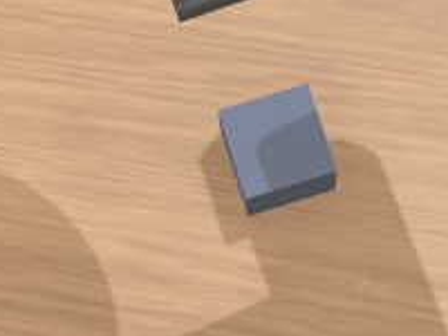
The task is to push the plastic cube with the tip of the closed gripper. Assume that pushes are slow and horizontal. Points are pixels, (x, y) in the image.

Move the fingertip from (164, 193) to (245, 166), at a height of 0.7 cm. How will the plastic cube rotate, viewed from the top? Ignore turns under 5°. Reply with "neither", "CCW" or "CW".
neither
